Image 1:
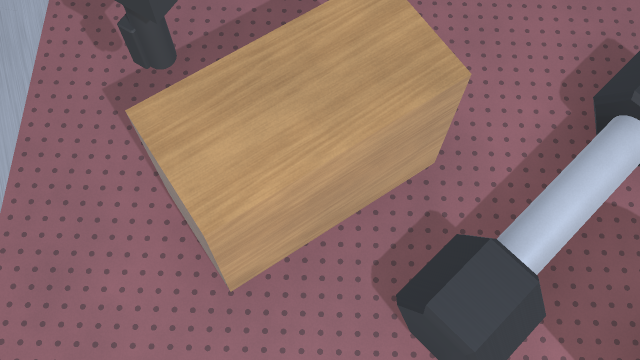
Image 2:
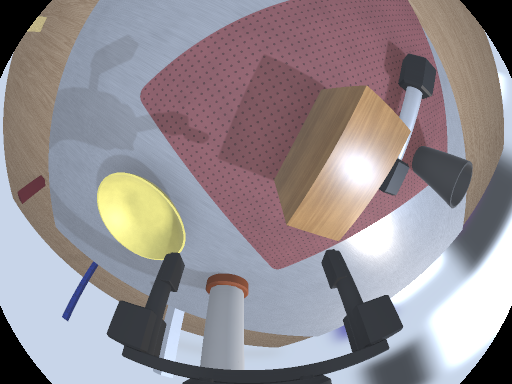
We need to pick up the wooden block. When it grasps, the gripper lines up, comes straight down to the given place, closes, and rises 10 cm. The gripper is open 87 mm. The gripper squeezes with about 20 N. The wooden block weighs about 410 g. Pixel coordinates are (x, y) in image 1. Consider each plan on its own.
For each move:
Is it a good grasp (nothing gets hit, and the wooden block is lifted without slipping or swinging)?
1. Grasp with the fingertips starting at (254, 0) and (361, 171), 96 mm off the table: No.
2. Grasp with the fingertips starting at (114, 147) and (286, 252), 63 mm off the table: No.
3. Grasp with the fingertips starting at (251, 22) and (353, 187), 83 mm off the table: Yes.
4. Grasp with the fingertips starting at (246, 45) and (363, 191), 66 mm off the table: Yes.
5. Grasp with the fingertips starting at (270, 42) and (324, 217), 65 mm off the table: Yes.
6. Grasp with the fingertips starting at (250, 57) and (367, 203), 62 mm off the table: Yes.
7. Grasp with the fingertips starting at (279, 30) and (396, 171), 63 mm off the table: Yes.
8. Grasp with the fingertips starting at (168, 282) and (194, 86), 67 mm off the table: No.
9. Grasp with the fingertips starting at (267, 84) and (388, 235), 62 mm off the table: No.
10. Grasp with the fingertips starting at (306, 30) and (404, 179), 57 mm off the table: Yes.
